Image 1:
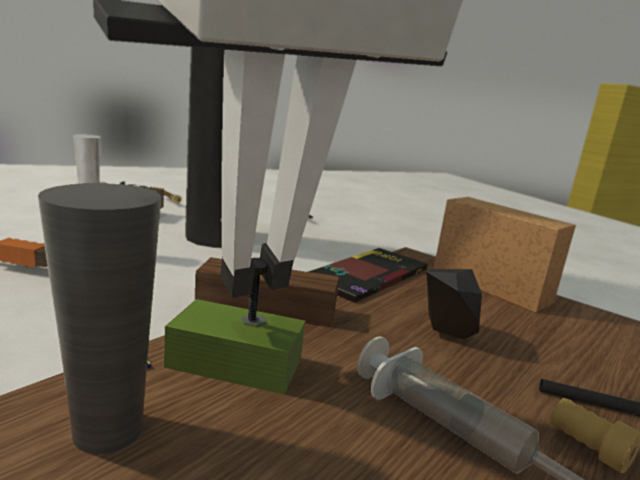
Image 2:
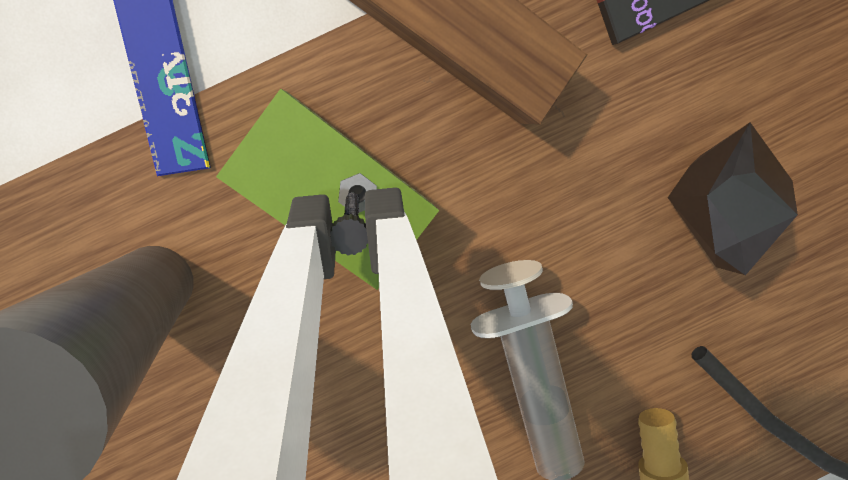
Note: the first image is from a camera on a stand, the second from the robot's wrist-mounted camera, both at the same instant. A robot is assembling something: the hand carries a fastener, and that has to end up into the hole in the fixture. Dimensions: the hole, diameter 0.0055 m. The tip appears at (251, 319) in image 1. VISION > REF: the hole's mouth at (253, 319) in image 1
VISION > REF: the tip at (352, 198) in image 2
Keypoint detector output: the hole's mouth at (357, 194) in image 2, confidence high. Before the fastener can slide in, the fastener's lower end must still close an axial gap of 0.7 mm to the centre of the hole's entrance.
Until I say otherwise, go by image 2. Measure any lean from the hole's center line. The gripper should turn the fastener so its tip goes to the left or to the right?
So the tip goes to the left.
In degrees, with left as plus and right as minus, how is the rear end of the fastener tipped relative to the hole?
+3°
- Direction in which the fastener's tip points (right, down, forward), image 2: [-0.09, -0.37, 0.92]
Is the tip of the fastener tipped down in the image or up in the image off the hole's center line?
Up
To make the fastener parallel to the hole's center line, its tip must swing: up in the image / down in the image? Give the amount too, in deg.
10 degrees down
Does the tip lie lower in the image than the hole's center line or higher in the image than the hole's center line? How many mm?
1.2 mm lower
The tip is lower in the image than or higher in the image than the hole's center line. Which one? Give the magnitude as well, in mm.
1.2 mm lower
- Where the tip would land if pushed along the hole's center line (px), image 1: (251, 320)
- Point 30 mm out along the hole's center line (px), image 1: (258, 260)
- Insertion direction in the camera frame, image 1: [-0.11, 0.95, 0.30]
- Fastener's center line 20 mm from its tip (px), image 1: (255, 283)
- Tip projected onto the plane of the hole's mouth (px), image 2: (352, 198)
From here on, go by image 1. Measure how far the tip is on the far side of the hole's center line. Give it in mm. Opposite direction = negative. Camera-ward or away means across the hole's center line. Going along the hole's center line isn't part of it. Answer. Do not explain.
-1.6
